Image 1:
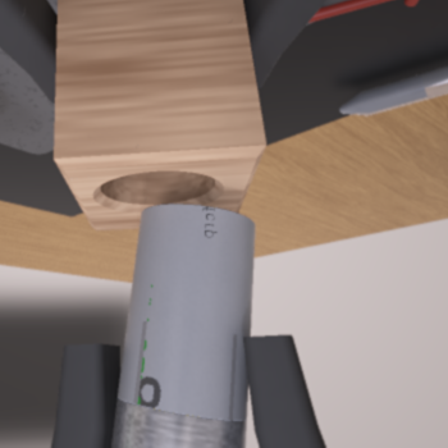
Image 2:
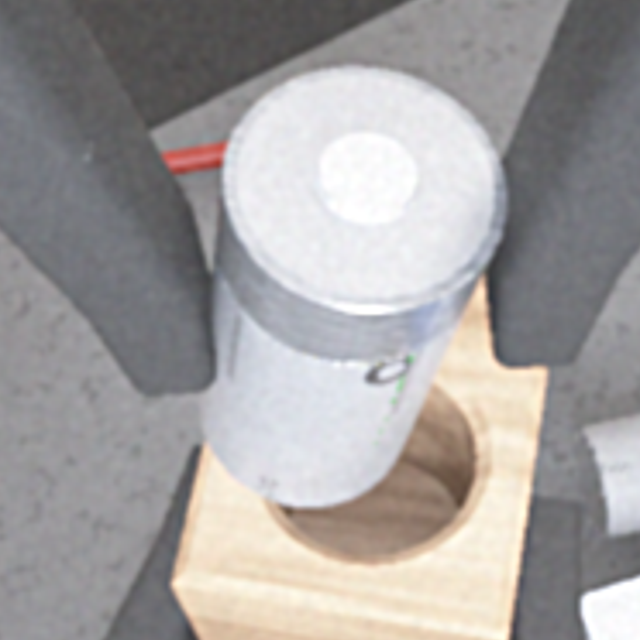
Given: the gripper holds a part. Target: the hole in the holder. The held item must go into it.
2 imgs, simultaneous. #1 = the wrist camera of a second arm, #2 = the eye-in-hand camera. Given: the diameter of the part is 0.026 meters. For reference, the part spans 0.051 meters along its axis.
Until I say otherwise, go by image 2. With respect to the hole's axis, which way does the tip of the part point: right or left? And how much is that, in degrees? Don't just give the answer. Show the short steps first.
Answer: Tip at (303, 410)
50 mm back along its center line: (366, 182)
If it were straight, that would be at (268, 179)
The difference has a component of 97.0 px right
At about 11.15 px/mm, that's 97.0 / 11.15 = 8.7 mm
Its back end leans asin(8.7 / 50) = 10° that way, so its tip points left
=> 10 deg left
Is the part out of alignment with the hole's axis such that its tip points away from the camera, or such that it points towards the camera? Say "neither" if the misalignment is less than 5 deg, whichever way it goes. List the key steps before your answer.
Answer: If it were straight, the part would be seen about 25° from end-on
It's seen about 25° from end-on
Its back end leans 25 - 25 = 0°
=> neither
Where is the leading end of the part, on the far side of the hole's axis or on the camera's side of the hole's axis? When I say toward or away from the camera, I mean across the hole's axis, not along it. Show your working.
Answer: Image 2: tip at (303, 410), hole at (371, 452)
Image 1: tip at (197, 219), hole at (158, 194)
Let g be the gap along the axis, d the offset away from image 2's camera, and s the offset to the right in image 2
s ≈ -7.8 mm
In image 2 it looks 5.6 mm out along the axis: 0.39 g + 0.92 d + 0.05 s = 5.6
In image 1 it looks 6.1 mm out along the axis: 0.95 g + 0.3 d + 0.09 s = 6.1
Solving: g = 5.9 mm, d = 4.0 mm
=> far side
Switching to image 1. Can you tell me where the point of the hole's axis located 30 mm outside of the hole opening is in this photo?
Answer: (166, 331)
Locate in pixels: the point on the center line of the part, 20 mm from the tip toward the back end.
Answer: (189, 309)
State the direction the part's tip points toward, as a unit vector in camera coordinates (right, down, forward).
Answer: [0.14, -0.92, 0.36]
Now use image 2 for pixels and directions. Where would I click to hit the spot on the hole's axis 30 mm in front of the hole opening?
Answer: (365, 343)
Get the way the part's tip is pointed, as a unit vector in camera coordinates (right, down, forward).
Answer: [-0.07, 0.35, 0.93]
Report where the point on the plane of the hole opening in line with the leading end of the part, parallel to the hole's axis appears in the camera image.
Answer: (306, 429)
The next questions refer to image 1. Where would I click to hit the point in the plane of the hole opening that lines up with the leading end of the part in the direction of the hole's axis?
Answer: (194, 195)
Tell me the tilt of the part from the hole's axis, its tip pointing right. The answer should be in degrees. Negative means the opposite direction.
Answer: 10
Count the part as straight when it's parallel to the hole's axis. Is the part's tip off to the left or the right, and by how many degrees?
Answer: The right, 10°
